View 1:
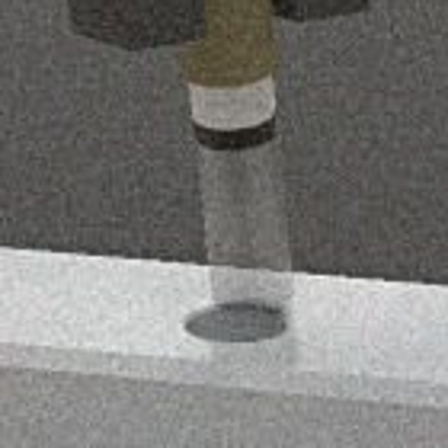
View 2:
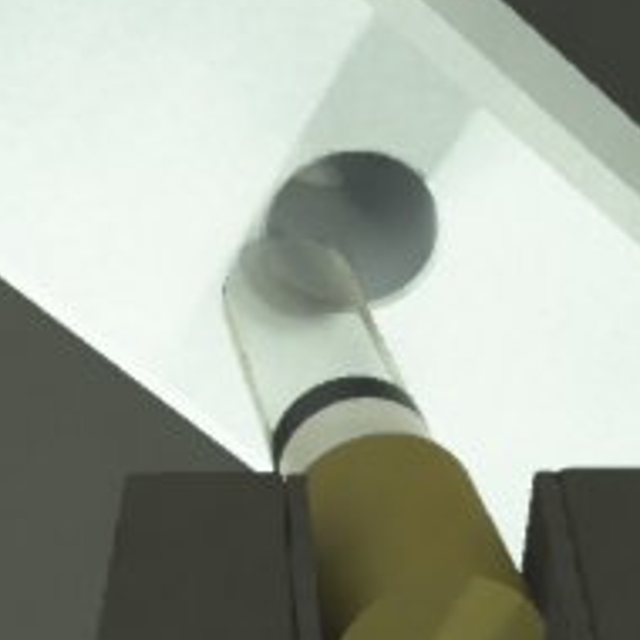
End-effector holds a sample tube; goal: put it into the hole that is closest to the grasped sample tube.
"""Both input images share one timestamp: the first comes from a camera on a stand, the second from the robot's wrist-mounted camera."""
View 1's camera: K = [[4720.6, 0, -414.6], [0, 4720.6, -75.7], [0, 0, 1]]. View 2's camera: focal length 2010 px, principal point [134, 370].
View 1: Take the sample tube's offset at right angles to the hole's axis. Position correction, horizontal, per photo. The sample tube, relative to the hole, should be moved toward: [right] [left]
Left
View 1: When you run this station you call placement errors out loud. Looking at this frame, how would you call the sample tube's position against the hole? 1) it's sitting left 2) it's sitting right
2
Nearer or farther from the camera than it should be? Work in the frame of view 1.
farther
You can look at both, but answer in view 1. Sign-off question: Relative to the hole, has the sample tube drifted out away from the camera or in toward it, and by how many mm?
Out away from the camera, 5.6 mm
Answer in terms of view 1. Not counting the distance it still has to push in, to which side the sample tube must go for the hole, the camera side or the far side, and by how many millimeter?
To the camera side, 5.6 mm.
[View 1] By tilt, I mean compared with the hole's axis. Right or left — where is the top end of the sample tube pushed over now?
It is pushed over to the left.
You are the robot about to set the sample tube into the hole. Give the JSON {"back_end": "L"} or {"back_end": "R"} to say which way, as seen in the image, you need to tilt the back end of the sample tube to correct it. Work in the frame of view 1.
{"back_end": "R"}
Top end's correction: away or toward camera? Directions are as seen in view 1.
away
